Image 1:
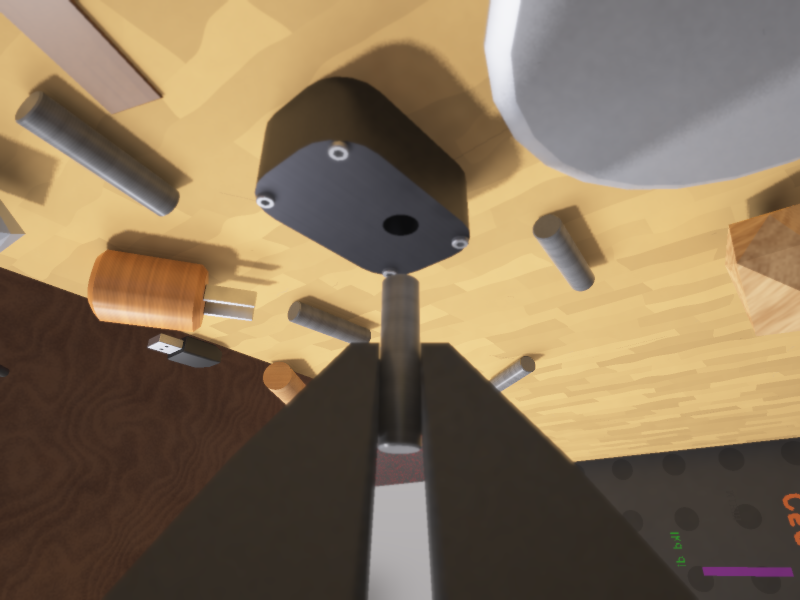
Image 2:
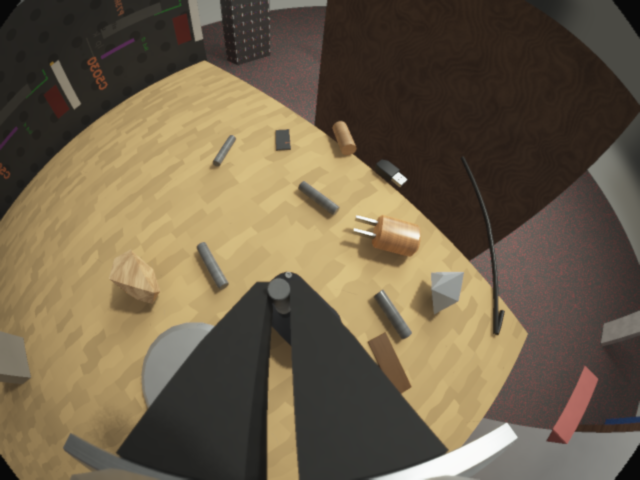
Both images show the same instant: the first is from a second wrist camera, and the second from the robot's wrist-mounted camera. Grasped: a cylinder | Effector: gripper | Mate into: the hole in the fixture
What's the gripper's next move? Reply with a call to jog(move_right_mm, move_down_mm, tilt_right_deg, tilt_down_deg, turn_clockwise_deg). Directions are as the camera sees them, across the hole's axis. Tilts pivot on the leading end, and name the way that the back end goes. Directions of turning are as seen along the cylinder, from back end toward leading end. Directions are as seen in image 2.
jog(0.0, 0.1, 0, 0, 0)

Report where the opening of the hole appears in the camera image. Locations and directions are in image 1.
(400, 225)

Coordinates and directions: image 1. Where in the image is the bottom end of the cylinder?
(400, 282)

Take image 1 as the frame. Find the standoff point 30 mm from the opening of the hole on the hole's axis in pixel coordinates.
(400, 326)

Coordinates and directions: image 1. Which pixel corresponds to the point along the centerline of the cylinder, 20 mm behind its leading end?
(400, 355)

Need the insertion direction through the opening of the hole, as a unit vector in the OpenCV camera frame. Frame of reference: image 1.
[0.00, -0.89, 0.46]

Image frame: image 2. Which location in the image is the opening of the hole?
(285, 310)

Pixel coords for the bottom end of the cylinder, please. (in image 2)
(283, 305)

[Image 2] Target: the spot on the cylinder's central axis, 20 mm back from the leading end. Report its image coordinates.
(281, 299)

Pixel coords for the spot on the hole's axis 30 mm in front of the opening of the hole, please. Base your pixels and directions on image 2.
(282, 302)

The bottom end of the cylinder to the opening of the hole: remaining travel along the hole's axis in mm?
17.6 mm

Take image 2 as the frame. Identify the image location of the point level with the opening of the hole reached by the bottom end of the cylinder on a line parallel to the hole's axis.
(285, 310)

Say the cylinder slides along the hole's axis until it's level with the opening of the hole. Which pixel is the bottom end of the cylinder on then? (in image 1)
(400, 225)
